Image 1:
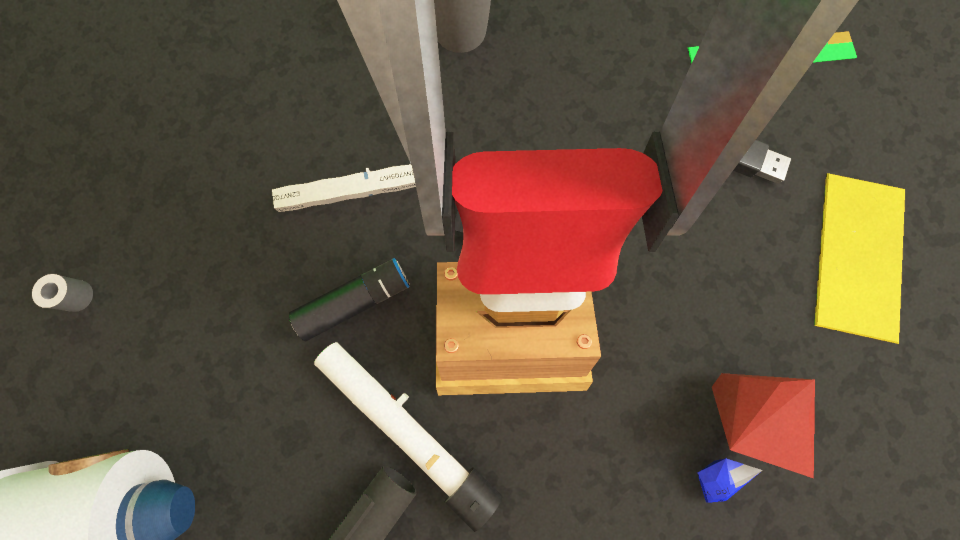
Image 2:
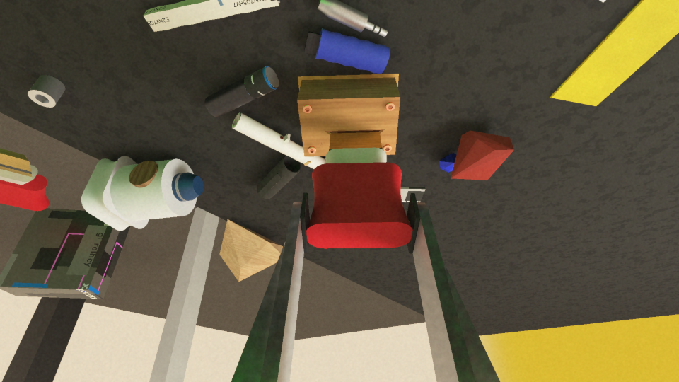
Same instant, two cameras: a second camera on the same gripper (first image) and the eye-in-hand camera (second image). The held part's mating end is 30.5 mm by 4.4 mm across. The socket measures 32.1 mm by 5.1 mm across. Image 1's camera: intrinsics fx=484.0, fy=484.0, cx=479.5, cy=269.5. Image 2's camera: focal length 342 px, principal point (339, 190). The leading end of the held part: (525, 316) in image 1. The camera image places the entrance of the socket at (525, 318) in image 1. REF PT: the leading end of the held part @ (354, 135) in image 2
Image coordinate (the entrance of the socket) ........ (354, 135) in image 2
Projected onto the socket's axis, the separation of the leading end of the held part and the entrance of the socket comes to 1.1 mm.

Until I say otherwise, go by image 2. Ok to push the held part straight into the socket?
Yes. It's lined up and straight, so guide it straight in.
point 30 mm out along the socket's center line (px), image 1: (532, 283)
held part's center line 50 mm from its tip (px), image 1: (540, 249)
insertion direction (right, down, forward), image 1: [0.00, 0.46, 0.89]
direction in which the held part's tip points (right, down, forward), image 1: [0.00, 0.46, 0.89]
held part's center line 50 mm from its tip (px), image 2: (357, 188)
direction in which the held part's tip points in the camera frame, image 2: [0.01, -0.66, 0.75]
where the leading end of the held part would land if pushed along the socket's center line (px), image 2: (354, 134)
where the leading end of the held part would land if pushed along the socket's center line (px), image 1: (525, 317)
